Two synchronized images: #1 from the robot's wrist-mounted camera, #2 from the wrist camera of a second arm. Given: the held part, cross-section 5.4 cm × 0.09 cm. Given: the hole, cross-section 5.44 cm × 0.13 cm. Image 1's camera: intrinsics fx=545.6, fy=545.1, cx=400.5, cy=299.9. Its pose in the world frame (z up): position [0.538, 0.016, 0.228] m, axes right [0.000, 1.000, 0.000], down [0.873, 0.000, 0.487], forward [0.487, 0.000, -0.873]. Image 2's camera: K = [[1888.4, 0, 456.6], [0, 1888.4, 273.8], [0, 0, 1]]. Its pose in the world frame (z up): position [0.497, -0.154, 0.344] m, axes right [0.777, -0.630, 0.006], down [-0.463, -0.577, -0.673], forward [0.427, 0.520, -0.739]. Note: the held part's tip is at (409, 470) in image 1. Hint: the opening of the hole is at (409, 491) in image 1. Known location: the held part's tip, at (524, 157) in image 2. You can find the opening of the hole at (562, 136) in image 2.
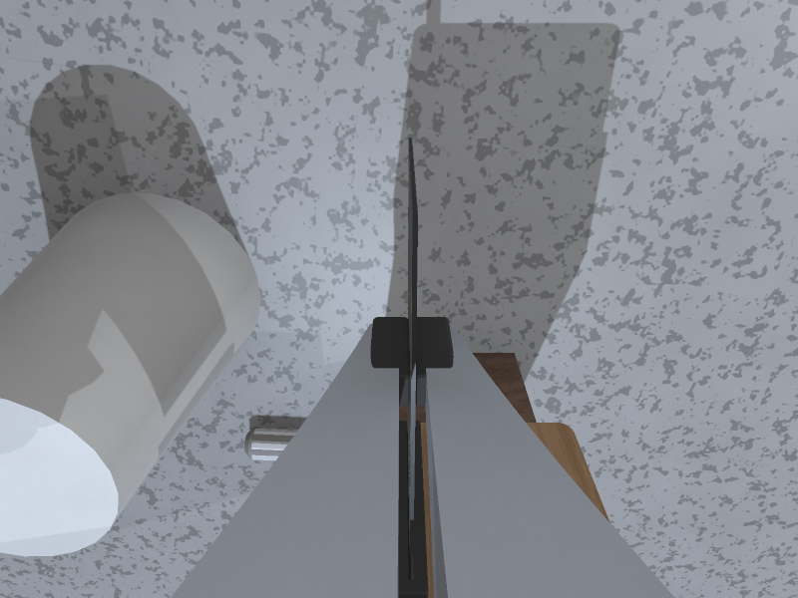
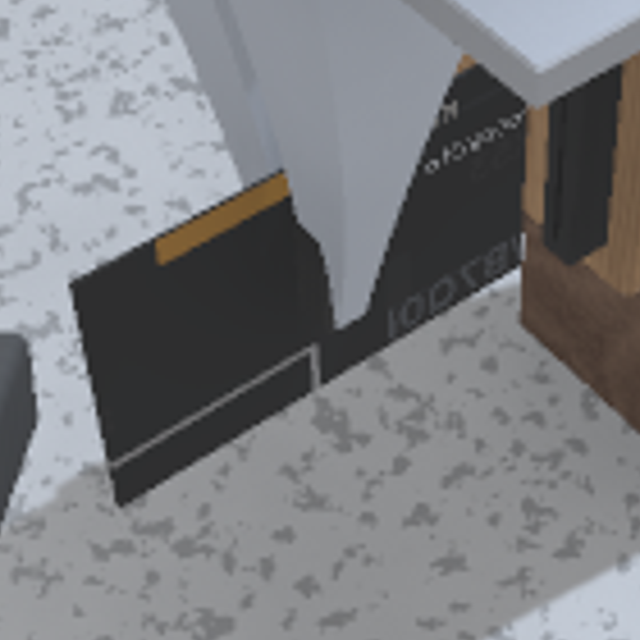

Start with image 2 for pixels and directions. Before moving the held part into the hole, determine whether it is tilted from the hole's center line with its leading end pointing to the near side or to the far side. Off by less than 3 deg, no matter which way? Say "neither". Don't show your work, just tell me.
neither
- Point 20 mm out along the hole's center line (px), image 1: (410, 439)
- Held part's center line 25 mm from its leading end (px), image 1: (410, 401)
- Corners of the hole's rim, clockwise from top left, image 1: (406, 428), (410, 428), (413, 575), (408, 575)
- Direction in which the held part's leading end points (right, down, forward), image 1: [0.00, 0.87, 0.49]
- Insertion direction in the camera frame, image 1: [0.00, 0.87, 0.49]
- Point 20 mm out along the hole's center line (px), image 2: (473, 187)
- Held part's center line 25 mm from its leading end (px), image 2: (410, 223)
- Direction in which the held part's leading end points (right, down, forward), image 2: [0.78, -0.46, 0.43]
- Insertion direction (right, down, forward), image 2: [0.78, -0.46, 0.43]
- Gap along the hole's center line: 9 mm
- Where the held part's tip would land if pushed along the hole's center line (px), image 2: (562, 136)
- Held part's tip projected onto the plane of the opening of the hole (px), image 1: (409, 491)
